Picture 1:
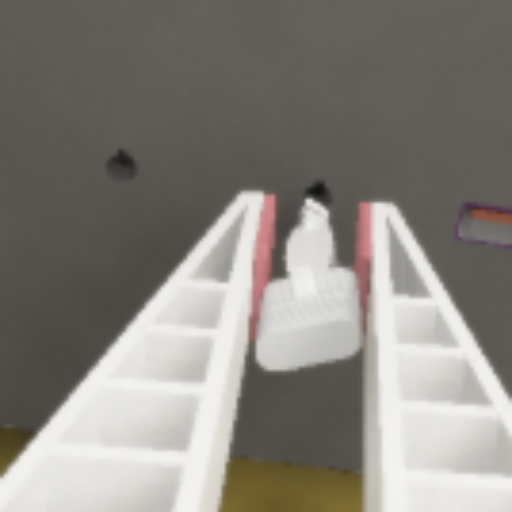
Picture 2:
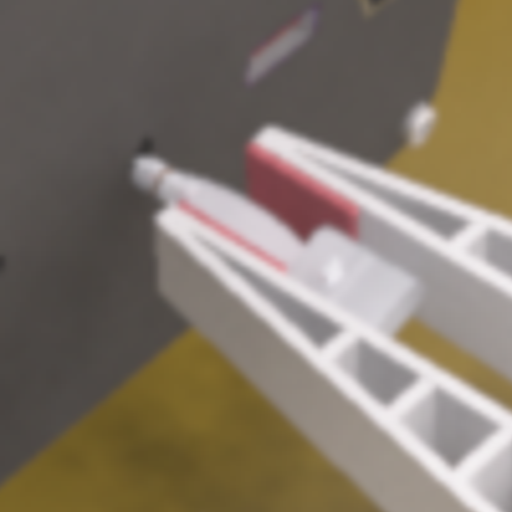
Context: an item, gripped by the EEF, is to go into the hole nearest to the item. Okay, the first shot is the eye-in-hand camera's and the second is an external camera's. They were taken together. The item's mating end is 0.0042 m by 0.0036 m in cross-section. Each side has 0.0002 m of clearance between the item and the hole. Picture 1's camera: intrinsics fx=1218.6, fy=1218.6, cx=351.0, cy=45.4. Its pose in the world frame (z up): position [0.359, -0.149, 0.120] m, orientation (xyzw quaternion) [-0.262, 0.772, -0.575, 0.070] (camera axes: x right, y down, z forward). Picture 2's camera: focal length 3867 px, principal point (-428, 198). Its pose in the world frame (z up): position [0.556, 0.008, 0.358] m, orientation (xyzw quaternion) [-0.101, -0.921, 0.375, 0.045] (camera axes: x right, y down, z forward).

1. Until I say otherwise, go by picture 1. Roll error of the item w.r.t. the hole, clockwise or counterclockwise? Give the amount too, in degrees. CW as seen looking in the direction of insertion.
Can't tell exactly from this view: probably between 3° counterclockwise and 34° counterclockwise. I'd look again from closer, or from another side.
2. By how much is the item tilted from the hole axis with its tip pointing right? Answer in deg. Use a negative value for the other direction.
+1
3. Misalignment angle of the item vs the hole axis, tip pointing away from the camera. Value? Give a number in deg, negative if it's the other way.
+6
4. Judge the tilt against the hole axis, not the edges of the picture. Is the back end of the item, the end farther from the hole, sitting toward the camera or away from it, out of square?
Toward the camera
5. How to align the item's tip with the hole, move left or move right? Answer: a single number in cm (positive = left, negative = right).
-0.06
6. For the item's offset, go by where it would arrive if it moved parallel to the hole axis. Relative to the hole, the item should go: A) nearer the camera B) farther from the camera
A
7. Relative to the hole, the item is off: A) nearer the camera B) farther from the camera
B
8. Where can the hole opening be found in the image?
(316, 198)
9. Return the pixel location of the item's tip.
(313, 214)
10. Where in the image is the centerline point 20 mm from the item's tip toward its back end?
(310, 279)
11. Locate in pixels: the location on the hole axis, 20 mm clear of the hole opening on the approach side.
(320, 277)
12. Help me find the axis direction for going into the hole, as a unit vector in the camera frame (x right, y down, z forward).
[-0.05, -0.34, 0.94]
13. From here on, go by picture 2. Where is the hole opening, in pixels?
(142, 154)
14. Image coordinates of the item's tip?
(141, 170)
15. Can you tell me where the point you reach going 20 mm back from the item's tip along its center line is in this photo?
(277, 253)
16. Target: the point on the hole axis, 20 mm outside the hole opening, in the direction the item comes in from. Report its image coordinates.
(282, 245)
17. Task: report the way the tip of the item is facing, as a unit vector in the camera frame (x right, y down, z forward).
[-0.67, -0.46, 0.58]
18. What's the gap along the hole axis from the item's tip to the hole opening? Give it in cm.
0.03 cm
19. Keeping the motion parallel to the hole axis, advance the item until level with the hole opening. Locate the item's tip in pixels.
(139, 169)
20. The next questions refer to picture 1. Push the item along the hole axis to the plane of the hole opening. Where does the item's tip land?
(313, 213)
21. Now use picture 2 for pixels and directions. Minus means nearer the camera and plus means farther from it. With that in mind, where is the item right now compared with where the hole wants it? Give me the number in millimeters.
+1.7 mm
